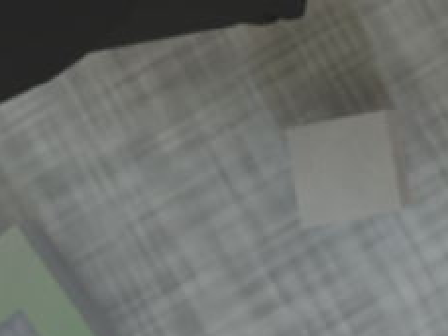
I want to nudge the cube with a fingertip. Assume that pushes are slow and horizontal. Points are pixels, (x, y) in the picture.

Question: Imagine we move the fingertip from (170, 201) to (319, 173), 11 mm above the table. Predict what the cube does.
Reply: It slides along with almost no turn.
